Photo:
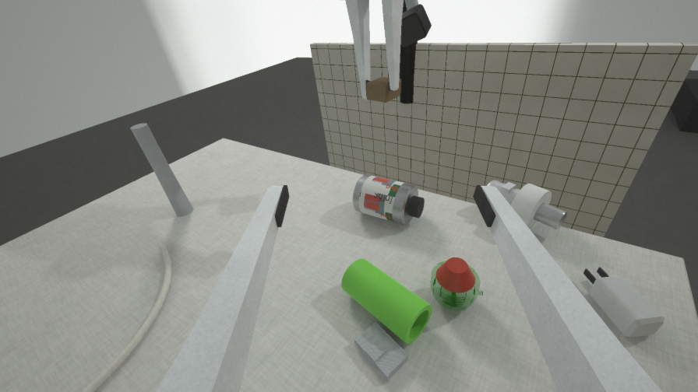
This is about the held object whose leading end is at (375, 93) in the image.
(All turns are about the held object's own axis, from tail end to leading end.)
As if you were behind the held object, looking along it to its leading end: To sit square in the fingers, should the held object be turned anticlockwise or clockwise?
clockwise
